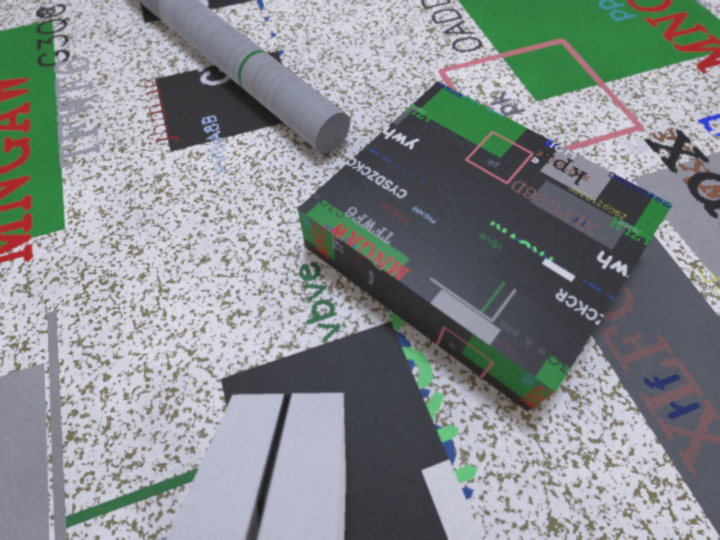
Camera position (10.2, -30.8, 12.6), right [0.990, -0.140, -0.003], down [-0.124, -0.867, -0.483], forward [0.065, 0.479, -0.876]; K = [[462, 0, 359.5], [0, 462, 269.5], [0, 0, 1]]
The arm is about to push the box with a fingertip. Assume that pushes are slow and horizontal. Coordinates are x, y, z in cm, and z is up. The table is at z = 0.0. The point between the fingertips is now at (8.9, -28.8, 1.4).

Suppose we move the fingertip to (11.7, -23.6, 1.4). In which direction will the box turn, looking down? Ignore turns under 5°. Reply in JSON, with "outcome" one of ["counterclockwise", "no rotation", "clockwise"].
{"outcome": "clockwise"}

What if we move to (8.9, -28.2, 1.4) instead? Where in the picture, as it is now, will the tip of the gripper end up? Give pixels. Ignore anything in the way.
(288, 406)

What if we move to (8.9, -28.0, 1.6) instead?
(287, 396)

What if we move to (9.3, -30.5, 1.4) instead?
(315, 513)

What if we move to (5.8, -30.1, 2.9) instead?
(122, 516)
